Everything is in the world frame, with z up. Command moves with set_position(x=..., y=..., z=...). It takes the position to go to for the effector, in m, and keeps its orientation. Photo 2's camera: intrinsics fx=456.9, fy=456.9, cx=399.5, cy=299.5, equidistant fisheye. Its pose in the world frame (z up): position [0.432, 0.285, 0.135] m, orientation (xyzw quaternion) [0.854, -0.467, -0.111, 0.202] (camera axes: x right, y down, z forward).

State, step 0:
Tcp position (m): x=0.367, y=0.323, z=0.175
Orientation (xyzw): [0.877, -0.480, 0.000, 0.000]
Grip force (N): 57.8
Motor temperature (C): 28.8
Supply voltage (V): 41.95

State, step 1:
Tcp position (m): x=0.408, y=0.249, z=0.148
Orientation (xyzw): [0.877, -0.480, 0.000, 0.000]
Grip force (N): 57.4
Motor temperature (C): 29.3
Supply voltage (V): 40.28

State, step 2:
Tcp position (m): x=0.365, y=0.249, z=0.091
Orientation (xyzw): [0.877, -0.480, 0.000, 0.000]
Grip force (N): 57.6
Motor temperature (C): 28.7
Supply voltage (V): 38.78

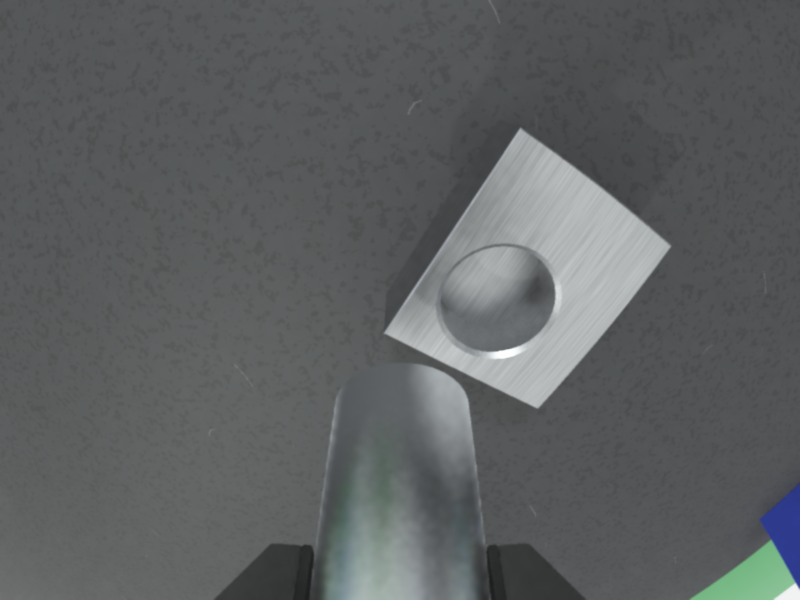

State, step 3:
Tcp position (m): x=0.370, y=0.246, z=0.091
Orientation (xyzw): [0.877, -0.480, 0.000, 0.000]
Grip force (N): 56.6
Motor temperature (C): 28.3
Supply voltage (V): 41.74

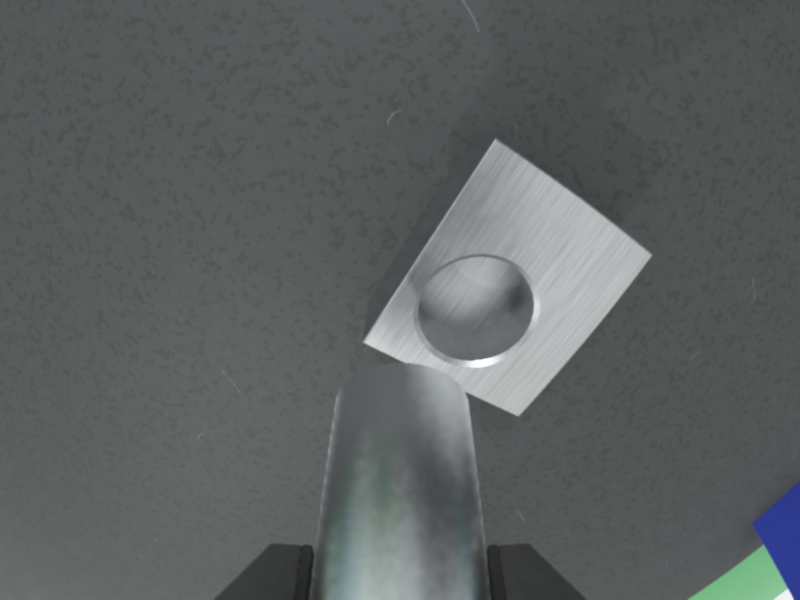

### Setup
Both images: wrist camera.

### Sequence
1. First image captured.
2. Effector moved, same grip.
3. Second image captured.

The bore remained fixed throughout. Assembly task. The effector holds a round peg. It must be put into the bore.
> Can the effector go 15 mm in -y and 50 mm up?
set_position(x=0.370, y=0.231, z=0.141)
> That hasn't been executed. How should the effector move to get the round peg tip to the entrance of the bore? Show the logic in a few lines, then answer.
Now at x=0.370, y=0.246, z=0.091
Move by x=0.019, y=-0.013, z=-0.028
x: 0.370 + 0.019 = 0.389
y: 0.246 - 0.013 = 0.233
z: 0.091 - 0.028 = 0.063
=> set_position(x=0.389, y=0.233, z=0.063)
